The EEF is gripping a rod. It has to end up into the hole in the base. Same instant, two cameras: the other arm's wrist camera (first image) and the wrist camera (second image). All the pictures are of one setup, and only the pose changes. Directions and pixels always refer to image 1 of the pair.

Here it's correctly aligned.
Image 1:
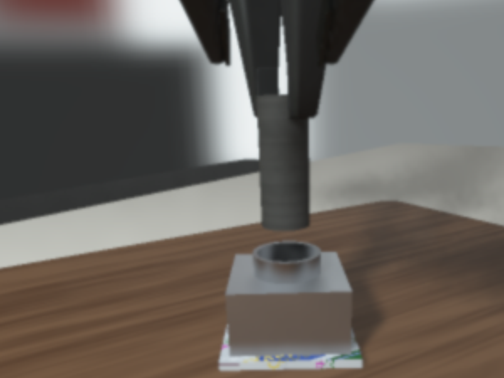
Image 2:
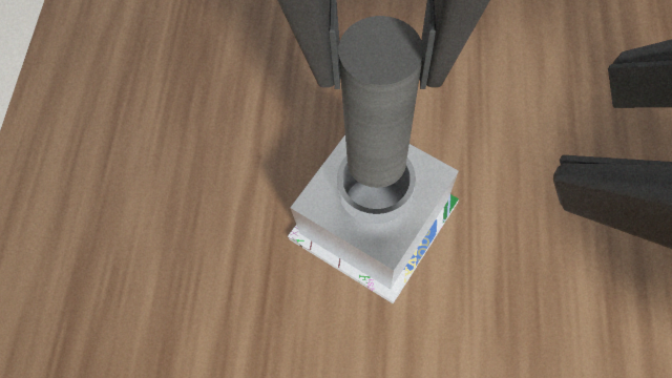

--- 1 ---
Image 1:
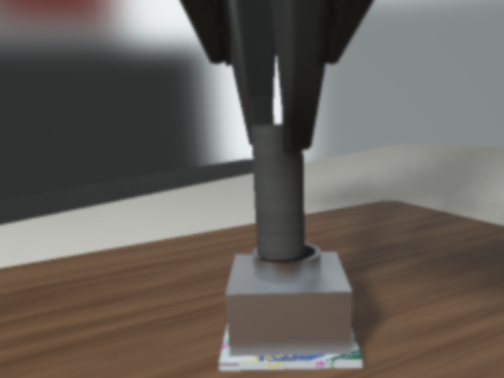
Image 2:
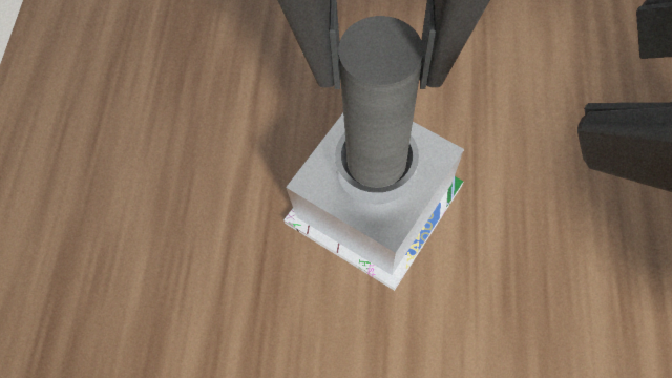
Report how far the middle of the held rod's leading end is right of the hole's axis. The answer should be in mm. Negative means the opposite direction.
-2.5
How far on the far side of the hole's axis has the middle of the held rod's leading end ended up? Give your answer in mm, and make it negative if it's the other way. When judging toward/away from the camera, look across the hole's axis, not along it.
-1.6
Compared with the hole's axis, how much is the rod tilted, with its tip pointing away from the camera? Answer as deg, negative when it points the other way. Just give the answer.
0
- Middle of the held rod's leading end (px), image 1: (280, 251)
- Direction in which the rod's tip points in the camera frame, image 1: [0.04, 0.96, 0.28]
